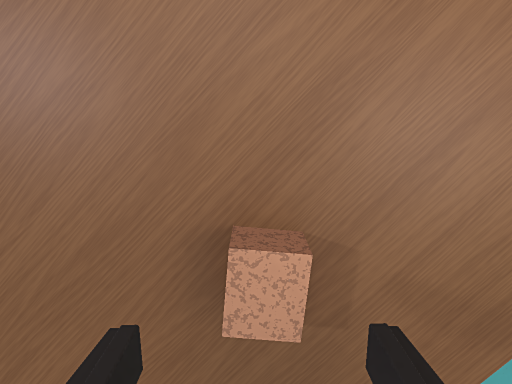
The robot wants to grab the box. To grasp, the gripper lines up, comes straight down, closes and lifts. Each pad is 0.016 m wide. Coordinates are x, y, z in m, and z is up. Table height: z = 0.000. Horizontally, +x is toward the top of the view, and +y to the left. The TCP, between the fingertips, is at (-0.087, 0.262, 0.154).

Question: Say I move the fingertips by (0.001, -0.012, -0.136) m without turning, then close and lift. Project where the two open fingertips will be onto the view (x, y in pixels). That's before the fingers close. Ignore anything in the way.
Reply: (216, 224) and (322, 223)

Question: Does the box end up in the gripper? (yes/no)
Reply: no
